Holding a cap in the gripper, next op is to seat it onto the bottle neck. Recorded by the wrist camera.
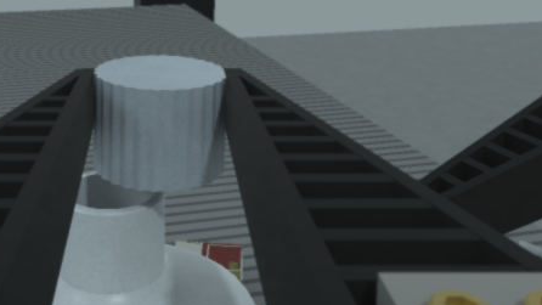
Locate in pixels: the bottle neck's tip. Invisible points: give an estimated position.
[110, 189]

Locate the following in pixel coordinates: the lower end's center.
[158, 164]

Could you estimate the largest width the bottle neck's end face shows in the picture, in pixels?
104 px

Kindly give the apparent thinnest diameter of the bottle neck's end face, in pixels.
43 px

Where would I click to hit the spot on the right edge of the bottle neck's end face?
[162, 189]

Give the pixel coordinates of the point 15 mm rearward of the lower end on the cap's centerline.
[160, 101]

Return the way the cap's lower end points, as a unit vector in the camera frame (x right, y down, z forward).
[-0.02, 0.99, 0.15]

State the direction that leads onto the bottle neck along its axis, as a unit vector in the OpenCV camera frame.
[0.00, 0.99, 0.15]

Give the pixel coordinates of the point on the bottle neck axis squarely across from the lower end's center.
[110, 165]

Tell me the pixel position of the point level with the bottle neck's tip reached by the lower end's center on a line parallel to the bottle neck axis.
[158, 189]

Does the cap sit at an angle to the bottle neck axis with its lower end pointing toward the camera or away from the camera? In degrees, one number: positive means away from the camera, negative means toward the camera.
0

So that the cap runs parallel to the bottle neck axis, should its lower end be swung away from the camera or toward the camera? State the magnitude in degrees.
0°

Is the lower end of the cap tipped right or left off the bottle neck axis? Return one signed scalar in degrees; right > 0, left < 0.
-1

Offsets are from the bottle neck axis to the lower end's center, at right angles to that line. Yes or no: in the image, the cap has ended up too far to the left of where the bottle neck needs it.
No
